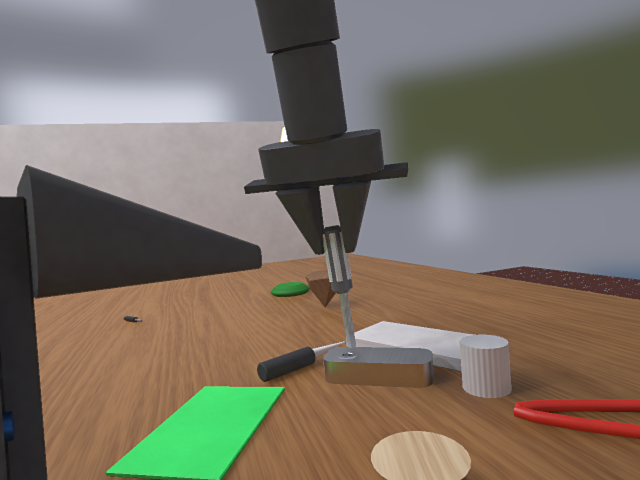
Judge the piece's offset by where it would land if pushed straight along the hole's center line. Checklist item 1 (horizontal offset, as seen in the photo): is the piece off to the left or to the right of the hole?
Right
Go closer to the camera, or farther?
Closer.
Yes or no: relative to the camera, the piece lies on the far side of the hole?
Yes
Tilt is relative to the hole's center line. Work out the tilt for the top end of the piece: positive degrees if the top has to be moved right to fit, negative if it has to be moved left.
+5°
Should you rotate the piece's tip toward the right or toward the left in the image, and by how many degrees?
Toward the left, 5°
